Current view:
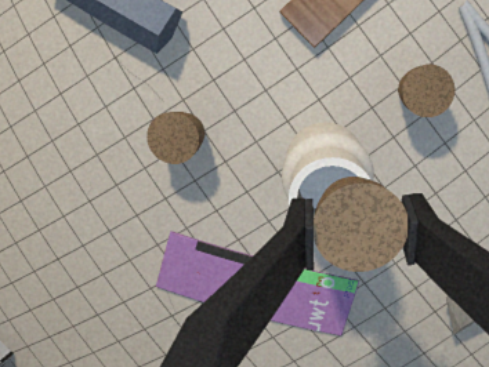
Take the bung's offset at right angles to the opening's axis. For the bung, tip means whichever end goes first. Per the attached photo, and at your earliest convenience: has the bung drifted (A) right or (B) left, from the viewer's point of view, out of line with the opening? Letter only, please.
A
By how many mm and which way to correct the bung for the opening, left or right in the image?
5.9 mm left
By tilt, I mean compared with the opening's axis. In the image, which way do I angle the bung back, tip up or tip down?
Tip up
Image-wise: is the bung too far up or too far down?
Too far up
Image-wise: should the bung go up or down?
Down
